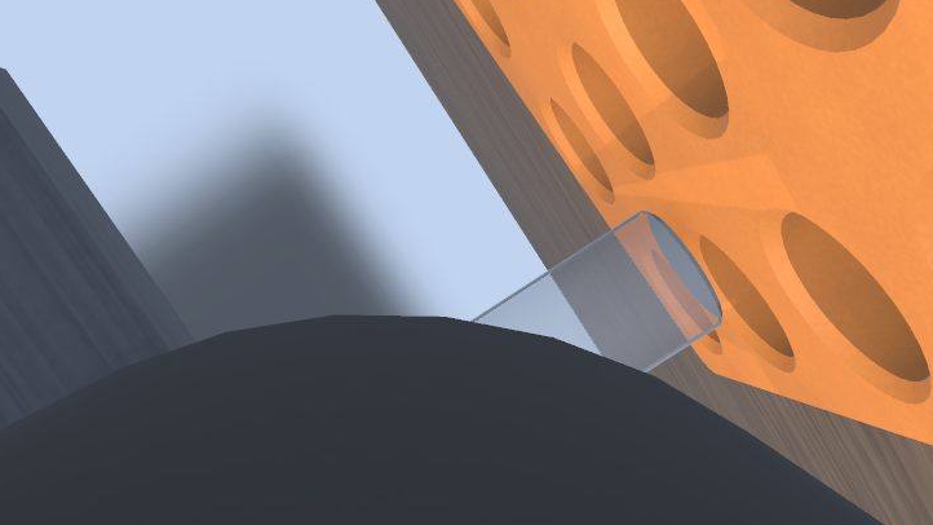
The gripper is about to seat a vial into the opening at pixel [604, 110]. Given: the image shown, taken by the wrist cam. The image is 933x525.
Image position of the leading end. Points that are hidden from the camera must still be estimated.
(683, 264)
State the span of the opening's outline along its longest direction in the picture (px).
145 px
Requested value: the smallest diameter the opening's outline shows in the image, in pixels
37 px
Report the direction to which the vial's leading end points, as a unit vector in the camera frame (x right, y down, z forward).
[0.84, -0.55, -0.06]
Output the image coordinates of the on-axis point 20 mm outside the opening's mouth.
(511, 173)
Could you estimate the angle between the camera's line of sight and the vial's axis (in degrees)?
79 deg
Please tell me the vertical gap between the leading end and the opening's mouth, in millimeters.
3.4 mm
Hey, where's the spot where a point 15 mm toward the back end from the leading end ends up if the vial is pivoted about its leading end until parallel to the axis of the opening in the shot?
(614, 311)
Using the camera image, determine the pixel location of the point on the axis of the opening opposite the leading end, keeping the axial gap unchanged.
(588, 120)
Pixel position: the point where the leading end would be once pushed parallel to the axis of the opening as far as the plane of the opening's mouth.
(699, 254)
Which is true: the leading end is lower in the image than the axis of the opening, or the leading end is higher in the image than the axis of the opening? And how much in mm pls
Lower, 31.0 mm
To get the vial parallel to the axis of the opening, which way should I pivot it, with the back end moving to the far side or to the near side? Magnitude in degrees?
Near side, 2 deg
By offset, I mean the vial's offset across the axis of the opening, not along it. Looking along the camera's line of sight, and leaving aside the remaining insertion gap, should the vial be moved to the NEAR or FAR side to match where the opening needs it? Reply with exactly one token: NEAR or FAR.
NEAR
